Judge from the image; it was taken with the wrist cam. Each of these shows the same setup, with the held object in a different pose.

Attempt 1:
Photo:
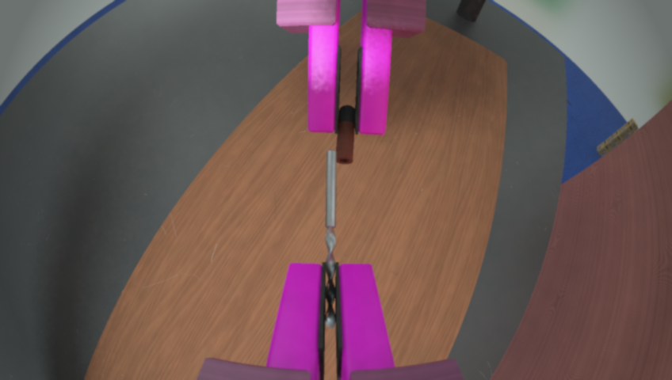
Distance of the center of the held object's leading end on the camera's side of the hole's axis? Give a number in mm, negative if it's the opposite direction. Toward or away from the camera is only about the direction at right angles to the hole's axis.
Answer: +8.7
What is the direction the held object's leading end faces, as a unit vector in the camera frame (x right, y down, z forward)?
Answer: [0.00, -0.95, 0.30]

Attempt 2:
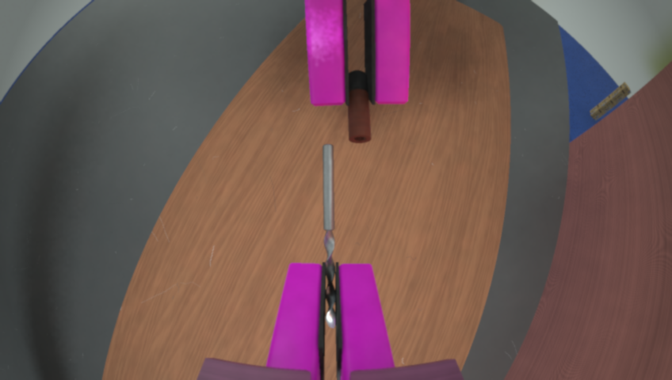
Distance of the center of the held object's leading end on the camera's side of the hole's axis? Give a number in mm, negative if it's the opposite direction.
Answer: -3.6
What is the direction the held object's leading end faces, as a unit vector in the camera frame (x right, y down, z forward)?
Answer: [-0.01, -1.00, 0.10]

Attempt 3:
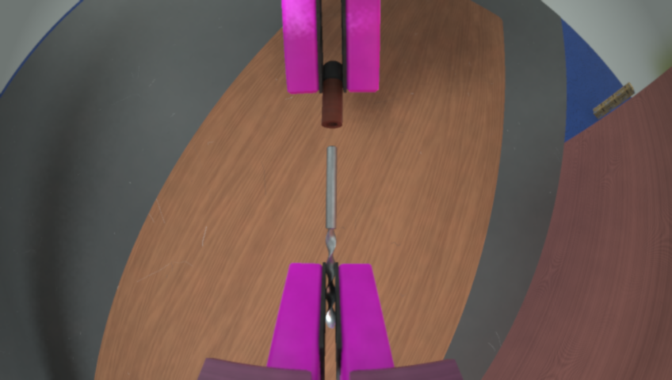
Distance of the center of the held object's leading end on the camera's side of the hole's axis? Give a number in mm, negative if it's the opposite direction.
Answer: -3.1
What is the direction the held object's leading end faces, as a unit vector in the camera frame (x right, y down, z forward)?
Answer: [0.01, -0.98, 0.18]

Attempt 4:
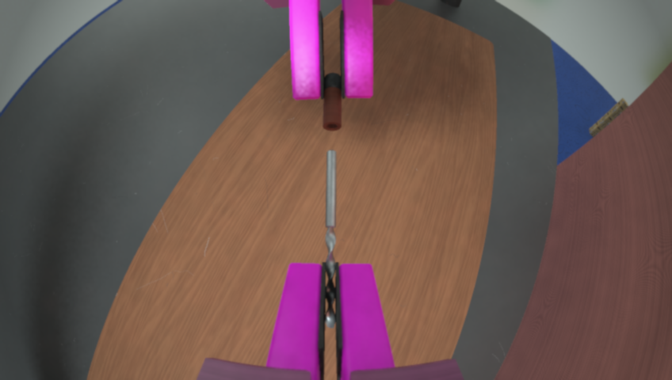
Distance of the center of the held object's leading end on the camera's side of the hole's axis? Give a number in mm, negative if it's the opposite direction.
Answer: 0.0
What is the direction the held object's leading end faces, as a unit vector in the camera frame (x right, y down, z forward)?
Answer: [0.00, -0.95, 0.30]

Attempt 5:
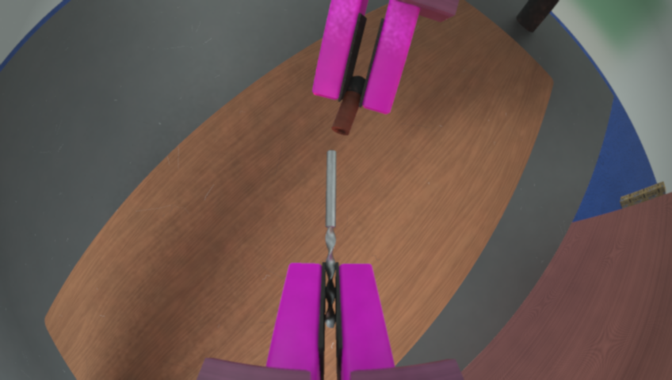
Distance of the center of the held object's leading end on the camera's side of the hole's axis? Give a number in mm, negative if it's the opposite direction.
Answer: +2.1
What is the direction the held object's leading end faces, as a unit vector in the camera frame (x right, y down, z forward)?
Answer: [0.00, -0.95, 0.30]

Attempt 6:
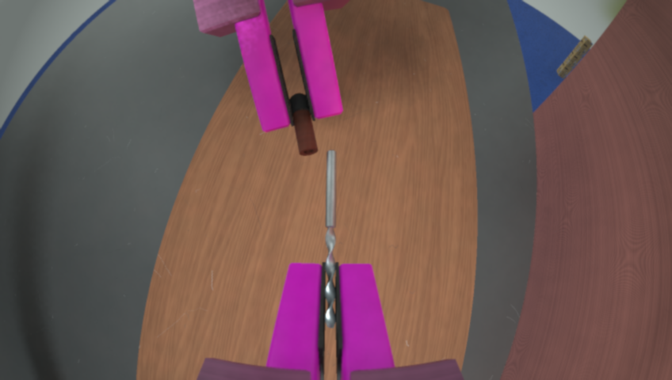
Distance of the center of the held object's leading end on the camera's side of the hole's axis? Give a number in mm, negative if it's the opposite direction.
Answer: +1.3
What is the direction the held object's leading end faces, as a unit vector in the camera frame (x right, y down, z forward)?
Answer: [0.00, -0.95, 0.30]

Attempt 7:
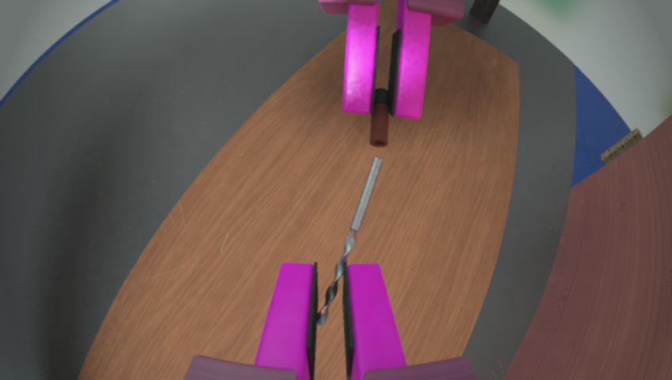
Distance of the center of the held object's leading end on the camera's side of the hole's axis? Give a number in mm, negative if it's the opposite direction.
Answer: +1.8
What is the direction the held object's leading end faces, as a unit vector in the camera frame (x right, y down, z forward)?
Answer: [0.34, -0.89, 0.30]

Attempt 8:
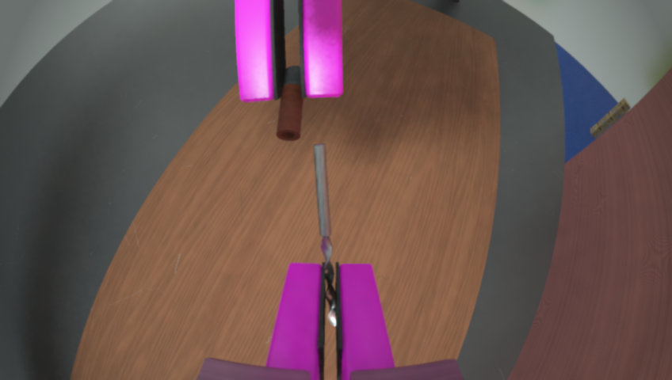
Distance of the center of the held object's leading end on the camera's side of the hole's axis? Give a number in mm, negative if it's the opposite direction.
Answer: -0.8
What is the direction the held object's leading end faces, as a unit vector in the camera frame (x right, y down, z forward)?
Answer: [-0.06, -0.99, -0.10]
